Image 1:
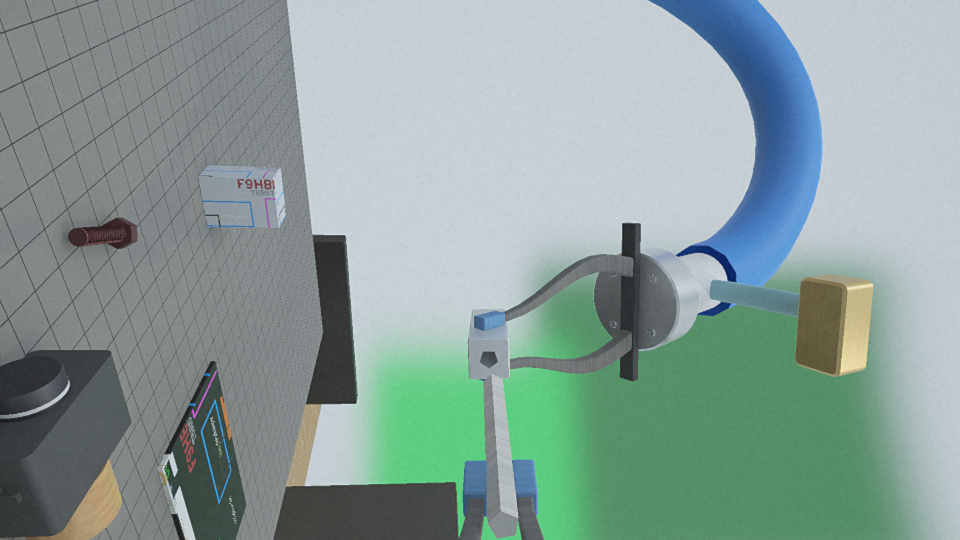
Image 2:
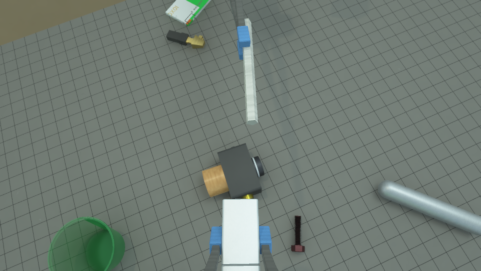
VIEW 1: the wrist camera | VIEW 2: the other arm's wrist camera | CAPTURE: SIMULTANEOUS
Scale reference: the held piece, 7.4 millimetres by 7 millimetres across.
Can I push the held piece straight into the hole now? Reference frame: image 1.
No. Roll the held piece 27 degrees counterclockwise, as seen from its rear end. Move the held piece 2 mm left and 8 mm away from the camera. Then push it straight in.
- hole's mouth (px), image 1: (488, 359)
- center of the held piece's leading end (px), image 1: (493, 383)
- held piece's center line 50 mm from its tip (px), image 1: (498, 451)
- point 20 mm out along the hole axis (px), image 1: (488, 374)
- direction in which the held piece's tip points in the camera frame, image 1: [-0.02, -0.21, 0.98]
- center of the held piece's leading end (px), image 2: (252, 122)
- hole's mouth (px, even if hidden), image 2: (240, 202)
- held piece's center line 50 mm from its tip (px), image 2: (248, 58)
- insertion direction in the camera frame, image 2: [0.01, 0.90, -0.43]
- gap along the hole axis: 50 mm
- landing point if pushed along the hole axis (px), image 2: (254, 201)
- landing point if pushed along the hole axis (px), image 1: (493, 342)
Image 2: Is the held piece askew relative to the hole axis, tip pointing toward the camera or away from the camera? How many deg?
away, 2 degrees
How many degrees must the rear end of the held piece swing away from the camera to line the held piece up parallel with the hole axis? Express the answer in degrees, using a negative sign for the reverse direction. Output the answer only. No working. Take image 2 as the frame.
2
